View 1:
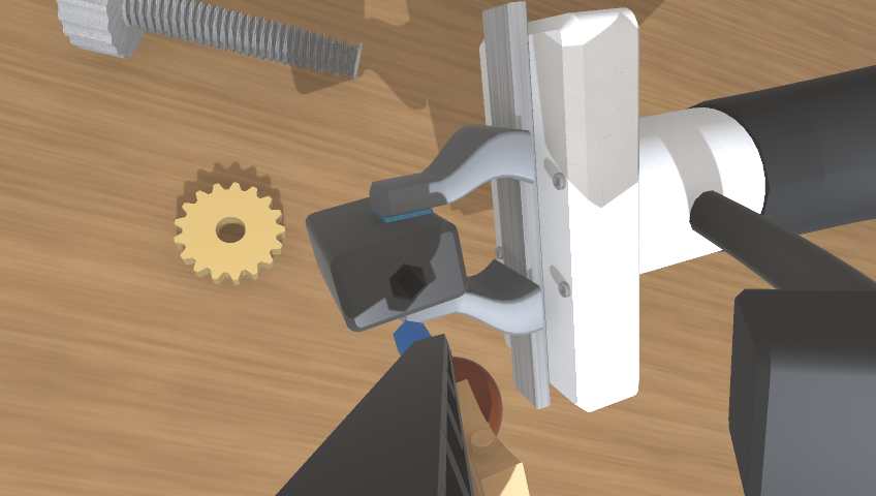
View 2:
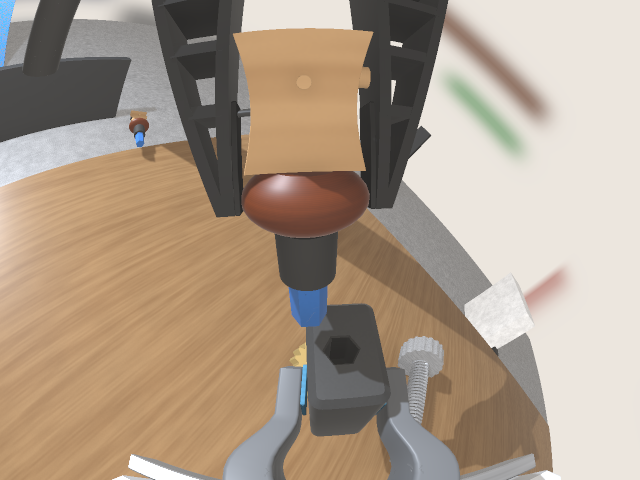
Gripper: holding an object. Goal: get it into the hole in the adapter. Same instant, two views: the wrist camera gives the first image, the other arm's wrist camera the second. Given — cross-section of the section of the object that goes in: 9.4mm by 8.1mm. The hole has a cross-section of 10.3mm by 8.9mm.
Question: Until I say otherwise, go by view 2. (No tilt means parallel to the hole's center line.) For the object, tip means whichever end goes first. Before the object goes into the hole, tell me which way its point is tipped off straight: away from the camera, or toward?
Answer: Toward
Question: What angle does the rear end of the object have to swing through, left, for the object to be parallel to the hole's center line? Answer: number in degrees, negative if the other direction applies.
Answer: -1.1
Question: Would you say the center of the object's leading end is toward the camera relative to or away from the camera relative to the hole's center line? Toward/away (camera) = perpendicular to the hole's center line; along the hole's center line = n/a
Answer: Away
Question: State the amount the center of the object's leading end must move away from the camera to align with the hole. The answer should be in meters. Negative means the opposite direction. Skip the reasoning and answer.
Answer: -0.004
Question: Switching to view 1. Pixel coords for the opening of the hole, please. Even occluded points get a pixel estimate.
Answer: (408, 282)
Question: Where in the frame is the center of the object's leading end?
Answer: (409, 335)
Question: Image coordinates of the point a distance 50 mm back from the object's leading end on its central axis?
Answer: (480, 462)
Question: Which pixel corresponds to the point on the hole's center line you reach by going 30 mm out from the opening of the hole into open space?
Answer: (448, 326)
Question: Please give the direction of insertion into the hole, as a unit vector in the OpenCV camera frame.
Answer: [-0.34, -0.26, 0.90]
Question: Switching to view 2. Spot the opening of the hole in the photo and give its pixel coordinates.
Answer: (341, 349)
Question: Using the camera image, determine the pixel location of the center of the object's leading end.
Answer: (309, 315)
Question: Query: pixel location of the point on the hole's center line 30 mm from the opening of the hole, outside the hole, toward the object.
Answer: (353, 282)
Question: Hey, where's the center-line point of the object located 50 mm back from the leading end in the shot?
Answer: (303, 114)
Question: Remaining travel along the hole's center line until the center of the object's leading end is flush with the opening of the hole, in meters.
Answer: 0.011 m
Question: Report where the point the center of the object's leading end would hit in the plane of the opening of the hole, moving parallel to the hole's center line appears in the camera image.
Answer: (309, 336)
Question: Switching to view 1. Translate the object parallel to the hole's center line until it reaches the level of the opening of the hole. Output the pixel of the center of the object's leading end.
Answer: (397, 318)
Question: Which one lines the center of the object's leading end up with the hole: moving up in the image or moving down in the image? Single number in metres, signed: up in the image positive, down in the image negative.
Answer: 0.010
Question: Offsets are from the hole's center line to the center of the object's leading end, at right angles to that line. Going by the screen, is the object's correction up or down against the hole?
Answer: The correction is up on the screen.
